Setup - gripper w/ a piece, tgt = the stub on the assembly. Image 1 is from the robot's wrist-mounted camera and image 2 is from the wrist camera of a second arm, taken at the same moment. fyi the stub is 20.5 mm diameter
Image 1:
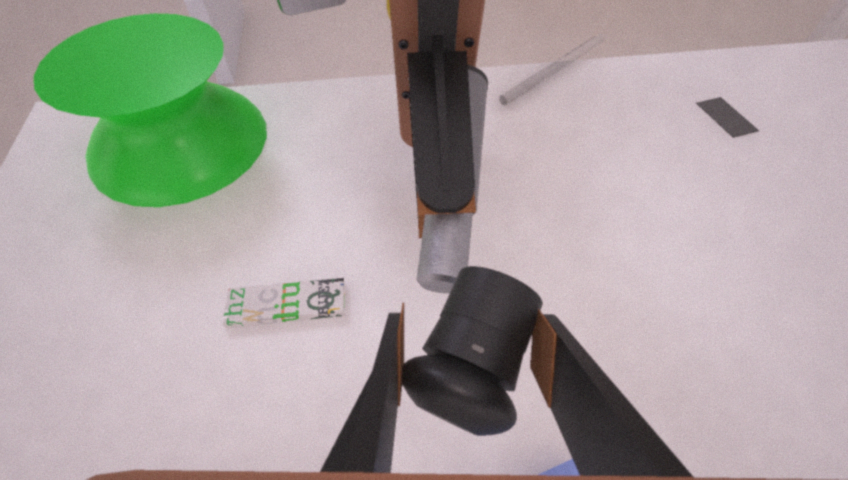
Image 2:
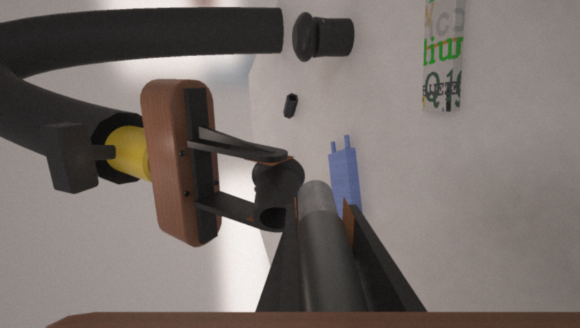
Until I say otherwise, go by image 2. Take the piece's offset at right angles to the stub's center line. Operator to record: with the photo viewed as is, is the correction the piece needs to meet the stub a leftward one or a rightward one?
Rightward

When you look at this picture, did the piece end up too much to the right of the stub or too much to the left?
left

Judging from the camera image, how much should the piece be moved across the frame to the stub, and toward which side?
23.8 mm toward the right

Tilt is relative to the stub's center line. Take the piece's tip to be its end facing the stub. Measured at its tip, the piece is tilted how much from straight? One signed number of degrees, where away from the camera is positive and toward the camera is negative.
+18°

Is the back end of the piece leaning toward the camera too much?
Yes

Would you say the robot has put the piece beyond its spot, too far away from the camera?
Yes
